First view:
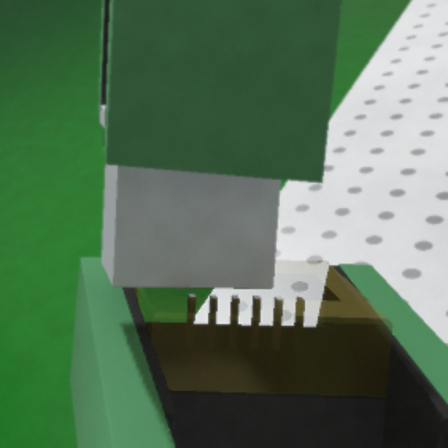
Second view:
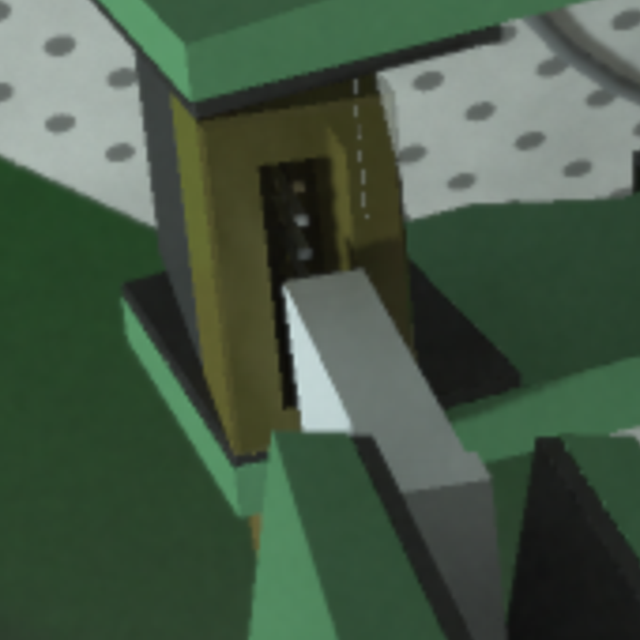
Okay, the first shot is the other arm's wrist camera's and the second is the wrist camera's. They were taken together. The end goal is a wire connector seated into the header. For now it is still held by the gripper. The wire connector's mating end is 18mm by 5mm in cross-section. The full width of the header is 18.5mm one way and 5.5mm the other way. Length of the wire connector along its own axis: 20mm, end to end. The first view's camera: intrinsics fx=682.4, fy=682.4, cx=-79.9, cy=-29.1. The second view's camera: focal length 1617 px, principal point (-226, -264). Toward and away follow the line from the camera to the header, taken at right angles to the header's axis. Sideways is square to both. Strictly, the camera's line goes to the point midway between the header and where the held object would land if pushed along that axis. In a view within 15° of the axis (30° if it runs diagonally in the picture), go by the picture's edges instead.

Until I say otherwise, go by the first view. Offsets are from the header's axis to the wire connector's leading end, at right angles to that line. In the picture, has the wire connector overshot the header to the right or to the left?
It has overshot to the left.
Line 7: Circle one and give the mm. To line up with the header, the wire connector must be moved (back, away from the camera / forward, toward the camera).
Back, away from the camera, 3.4 mm
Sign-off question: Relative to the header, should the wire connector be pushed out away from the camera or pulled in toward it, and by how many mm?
Out away from the camera, 3.4 mm
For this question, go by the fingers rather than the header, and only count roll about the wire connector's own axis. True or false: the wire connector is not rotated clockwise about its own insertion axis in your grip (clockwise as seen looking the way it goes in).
True
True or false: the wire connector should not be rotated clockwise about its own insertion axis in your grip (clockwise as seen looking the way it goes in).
False
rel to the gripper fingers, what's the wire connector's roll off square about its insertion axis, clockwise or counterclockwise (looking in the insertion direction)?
counterclockwise
